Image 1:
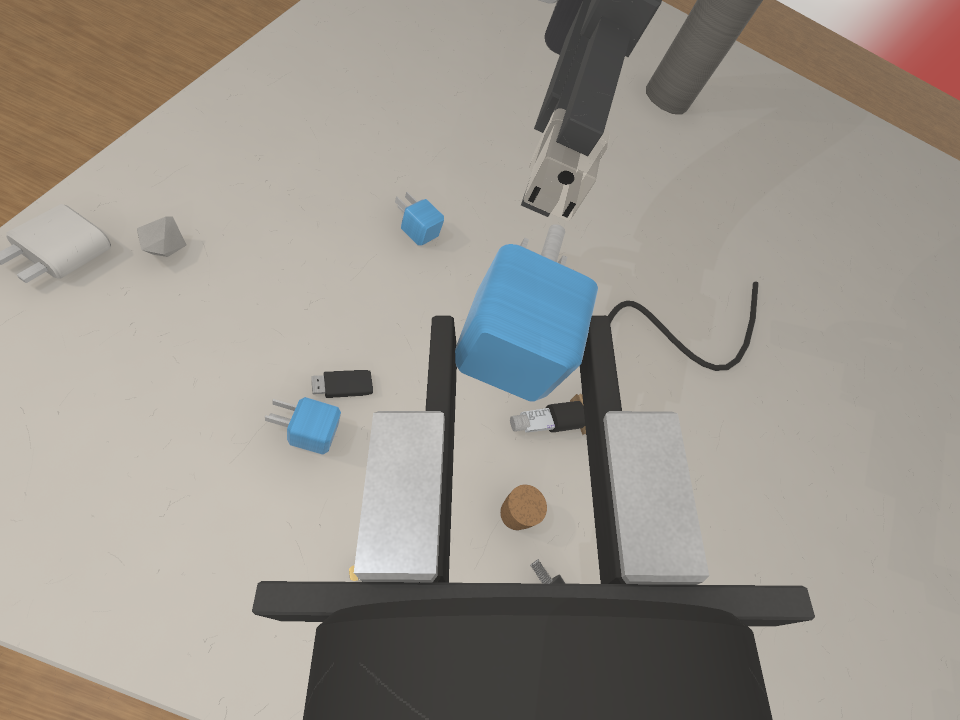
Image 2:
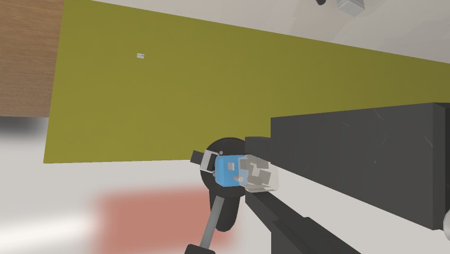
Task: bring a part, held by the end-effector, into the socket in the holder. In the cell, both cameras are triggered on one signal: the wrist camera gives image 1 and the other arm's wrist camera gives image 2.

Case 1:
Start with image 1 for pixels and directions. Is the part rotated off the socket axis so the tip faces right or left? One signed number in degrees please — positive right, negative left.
2

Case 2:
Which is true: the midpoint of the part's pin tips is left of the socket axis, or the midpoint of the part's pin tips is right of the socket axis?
Right

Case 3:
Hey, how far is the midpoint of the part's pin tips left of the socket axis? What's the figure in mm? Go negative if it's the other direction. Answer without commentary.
-1

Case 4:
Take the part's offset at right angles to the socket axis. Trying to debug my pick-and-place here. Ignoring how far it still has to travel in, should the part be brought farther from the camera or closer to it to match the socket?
Farther

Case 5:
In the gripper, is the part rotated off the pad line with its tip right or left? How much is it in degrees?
16° right
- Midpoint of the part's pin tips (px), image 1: (549, 242)
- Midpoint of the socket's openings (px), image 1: (558, 191)
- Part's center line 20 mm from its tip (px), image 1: (533, 293)
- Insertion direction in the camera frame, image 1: [0.24, -0.82, 0.52]
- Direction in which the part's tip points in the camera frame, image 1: [0.28, -0.81, 0.51]
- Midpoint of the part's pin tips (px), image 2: (240, 172)
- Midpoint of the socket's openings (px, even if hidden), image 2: (250, 170)
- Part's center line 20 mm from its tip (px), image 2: (234, 170)
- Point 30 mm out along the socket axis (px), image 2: (238, 169)
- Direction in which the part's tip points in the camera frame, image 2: [0.25, -0.13, -0.96]
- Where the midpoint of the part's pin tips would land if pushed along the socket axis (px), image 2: (251, 174)
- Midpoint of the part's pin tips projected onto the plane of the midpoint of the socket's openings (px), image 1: (563, 186)
